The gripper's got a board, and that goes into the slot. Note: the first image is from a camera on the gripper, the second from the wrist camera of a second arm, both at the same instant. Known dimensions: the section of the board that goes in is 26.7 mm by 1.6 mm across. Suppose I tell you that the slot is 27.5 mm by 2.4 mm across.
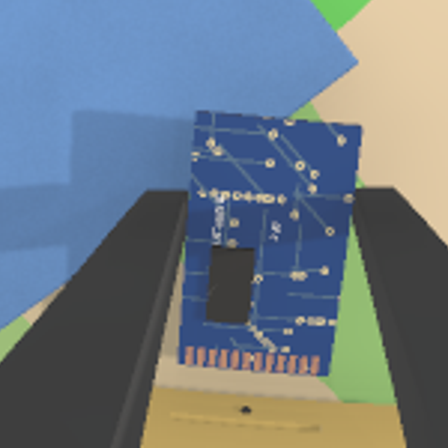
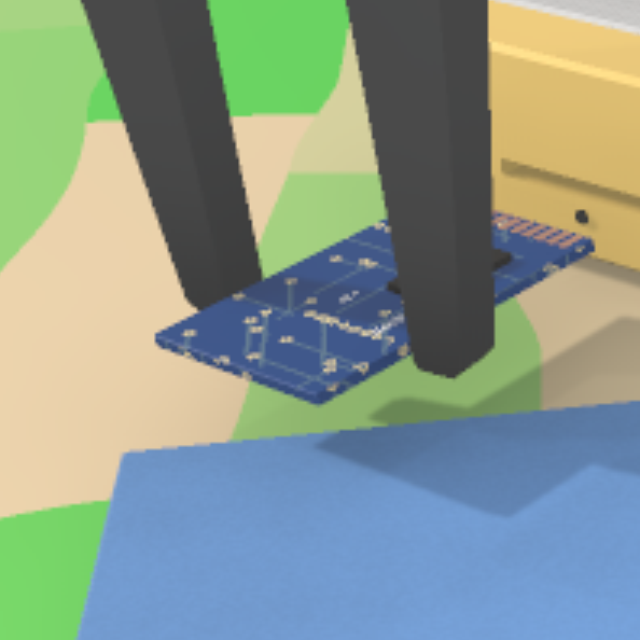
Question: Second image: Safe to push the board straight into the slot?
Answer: Yes. It's lined up and straight, so push it straight in.
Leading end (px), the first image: (253, 369)
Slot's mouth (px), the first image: (245, 423)
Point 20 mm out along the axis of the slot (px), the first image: (255, 330)
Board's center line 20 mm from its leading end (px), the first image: (263, 269)
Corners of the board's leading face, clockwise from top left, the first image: (178, 360), (328, 372), (328, 377), (177, 364)
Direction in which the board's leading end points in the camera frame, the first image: [-0.09, 0.98, 0.17]
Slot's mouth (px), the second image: (579, 188)
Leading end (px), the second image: (514, 220)
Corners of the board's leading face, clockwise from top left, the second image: (437, 192), (594, 238), (595, 250), (439, 203)
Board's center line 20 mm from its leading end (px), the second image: (401, 280)
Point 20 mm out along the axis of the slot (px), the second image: (472, 245)
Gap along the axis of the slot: 12 mm
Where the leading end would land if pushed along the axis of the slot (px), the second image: (577, 187)
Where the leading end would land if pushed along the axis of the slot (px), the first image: (247, 423)
